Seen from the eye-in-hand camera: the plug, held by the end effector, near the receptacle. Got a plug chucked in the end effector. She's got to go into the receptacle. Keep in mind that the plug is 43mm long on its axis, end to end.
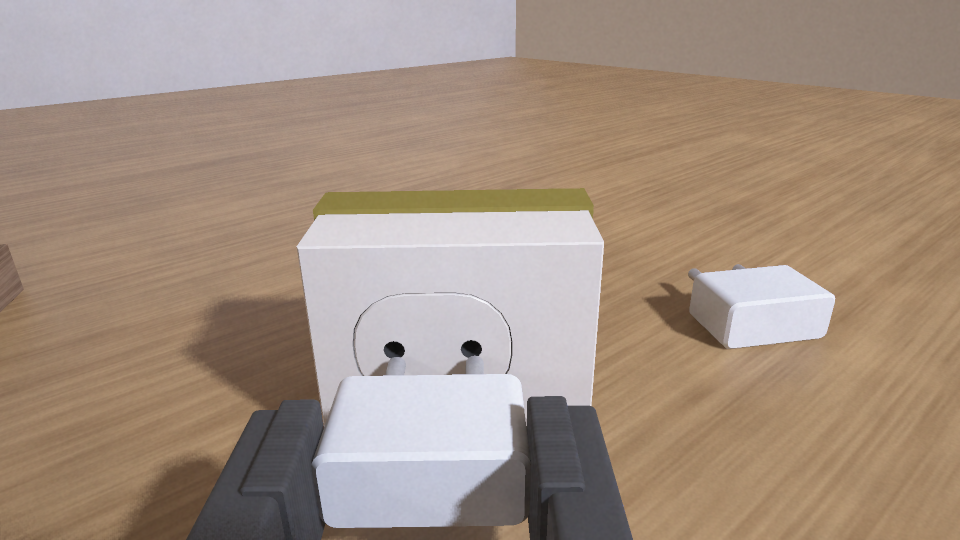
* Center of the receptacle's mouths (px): (432, 349)
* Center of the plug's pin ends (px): (436, 362)
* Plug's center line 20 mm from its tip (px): (430, 414)
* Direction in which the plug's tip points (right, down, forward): [0.00, -0.42, 0.91]
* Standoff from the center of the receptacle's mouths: 1.8 mm
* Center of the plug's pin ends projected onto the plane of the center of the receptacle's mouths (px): (436, 358)
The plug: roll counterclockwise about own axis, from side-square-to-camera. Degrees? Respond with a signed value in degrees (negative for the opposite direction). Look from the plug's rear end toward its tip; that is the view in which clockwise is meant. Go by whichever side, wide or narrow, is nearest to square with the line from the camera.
7.5
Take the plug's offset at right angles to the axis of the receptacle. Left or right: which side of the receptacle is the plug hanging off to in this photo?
right
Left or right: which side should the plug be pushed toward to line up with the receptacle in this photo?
left
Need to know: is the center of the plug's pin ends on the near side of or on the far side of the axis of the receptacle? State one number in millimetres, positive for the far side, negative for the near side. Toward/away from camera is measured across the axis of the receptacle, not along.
2.5
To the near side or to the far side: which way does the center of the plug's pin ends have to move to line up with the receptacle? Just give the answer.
Near side
